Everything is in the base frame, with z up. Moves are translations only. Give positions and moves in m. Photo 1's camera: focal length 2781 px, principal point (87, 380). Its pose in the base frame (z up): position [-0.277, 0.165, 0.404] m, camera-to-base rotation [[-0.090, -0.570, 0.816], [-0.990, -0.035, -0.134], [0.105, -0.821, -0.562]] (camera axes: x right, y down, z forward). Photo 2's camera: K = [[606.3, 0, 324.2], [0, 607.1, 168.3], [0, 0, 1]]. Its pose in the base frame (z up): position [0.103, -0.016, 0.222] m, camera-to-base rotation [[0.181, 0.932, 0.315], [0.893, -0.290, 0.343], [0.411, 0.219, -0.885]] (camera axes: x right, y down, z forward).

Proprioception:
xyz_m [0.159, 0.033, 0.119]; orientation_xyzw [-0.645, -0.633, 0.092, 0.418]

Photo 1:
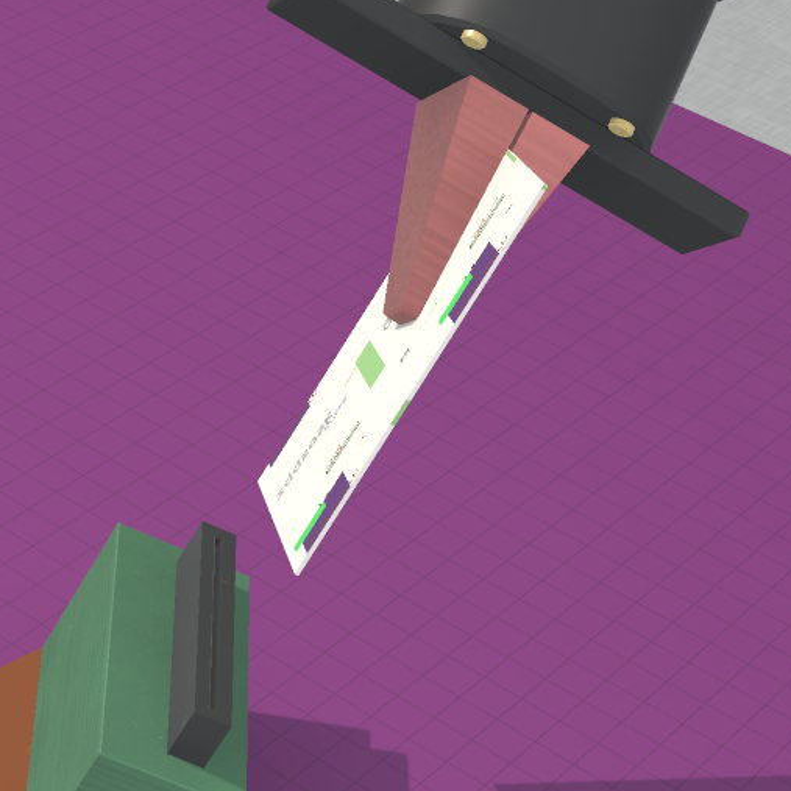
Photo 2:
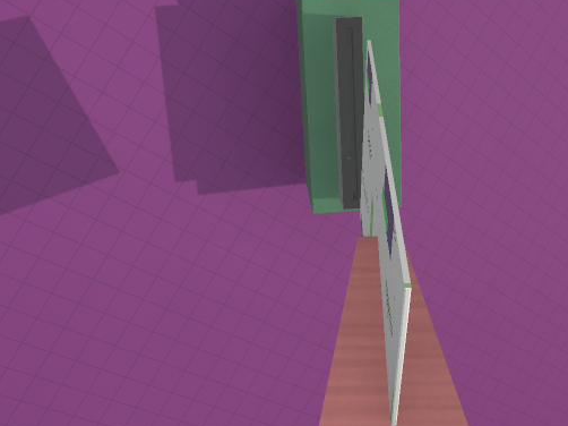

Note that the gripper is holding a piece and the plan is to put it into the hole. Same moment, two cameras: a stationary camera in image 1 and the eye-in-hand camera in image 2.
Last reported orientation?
[-0.645, -0.633, 0.092, 0.418]
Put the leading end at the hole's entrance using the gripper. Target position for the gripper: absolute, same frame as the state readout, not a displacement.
[0.160, 0.042, 0.094]
